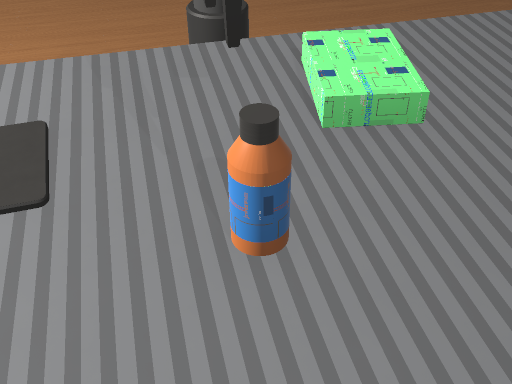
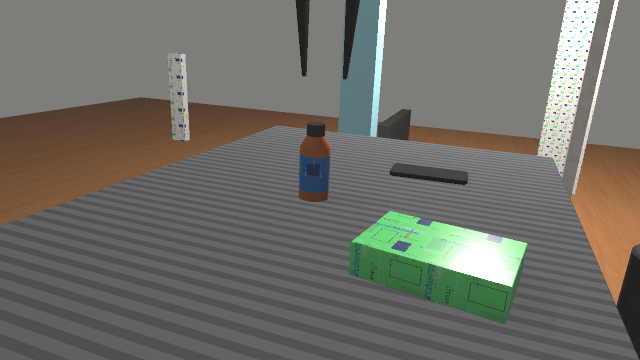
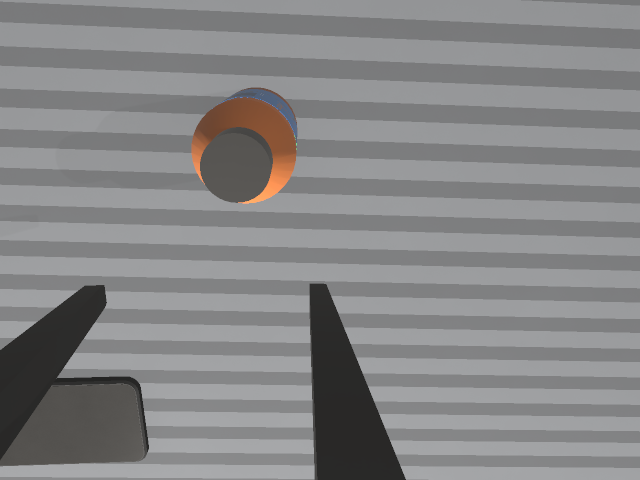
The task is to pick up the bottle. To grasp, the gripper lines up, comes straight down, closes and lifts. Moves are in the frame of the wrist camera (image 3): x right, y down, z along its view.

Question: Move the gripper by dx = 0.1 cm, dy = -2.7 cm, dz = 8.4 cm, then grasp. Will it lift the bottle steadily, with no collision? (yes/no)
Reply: no

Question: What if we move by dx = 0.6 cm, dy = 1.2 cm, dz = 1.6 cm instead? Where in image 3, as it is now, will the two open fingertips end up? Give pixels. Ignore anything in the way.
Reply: (144, 325) and (329, 323)

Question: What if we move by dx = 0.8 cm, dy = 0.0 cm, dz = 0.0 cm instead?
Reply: (132, 294) and (335, 292)

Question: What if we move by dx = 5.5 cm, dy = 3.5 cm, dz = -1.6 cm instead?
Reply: (289, 431) and (512, 428)

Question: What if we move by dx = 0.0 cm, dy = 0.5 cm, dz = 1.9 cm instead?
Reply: (128, 302) and (310, 300)

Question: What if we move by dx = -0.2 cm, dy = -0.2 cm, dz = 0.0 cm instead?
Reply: (97, 288) and (301, 287)

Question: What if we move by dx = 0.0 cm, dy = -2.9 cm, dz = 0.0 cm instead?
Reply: (105, 195) and (309, 195)

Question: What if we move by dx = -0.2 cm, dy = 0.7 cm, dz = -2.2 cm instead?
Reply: (62, 331) and (298, 329)
